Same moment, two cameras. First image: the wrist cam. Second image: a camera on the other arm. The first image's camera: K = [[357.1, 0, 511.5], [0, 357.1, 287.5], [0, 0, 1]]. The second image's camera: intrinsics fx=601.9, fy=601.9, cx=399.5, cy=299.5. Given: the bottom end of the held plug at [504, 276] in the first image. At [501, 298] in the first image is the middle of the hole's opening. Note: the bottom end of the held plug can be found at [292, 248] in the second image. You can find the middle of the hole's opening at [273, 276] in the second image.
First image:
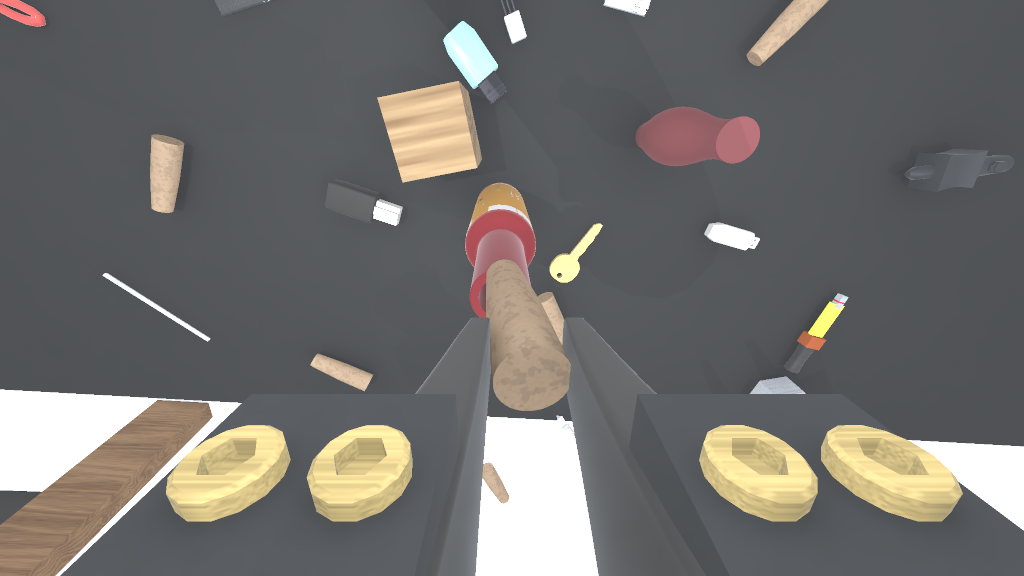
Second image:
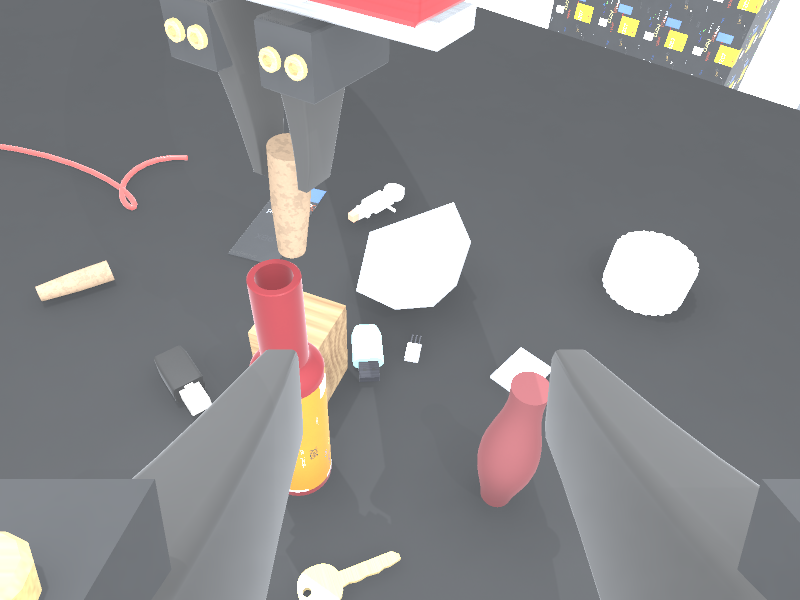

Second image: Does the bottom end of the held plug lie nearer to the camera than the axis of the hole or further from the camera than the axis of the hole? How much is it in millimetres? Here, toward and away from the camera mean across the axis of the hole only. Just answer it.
Further, 6.6 mm

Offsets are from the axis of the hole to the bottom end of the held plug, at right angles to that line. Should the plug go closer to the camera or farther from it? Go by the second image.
Closer

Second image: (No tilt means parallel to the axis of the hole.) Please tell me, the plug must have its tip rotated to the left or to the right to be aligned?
To the right.

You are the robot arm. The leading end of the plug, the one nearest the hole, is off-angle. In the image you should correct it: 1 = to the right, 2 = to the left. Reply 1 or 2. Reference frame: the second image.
1

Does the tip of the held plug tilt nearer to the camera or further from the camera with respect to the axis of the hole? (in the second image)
Further

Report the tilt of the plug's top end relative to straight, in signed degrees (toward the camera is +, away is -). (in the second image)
+5.1°

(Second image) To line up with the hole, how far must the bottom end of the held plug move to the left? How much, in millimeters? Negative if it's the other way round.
7.7

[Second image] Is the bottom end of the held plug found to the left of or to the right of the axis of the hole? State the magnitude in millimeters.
Right, 7.7 mm

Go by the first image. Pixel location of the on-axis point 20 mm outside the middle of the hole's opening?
[501, 331]

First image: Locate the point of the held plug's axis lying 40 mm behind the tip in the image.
[528, 364]

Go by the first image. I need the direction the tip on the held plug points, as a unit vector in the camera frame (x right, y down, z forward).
[-0.13, -0.43, 0.89]

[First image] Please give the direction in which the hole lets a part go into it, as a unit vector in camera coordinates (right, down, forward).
[-0.03, -0.41, 0.91]

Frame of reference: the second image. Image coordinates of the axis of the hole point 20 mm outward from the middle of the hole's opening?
[267, 233]

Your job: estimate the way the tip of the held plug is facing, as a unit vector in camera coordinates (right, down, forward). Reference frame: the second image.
[-0.12, 0.63, 0.76]

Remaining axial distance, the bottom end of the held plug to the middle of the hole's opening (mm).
6.7 mm

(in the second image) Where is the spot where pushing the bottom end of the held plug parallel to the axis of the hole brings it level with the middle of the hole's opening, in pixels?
[293, 262]

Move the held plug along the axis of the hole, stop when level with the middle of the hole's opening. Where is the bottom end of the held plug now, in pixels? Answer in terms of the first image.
[503, 267]

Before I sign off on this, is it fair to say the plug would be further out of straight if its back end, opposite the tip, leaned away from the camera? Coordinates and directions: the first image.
Yes

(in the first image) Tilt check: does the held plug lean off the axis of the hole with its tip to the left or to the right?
Left
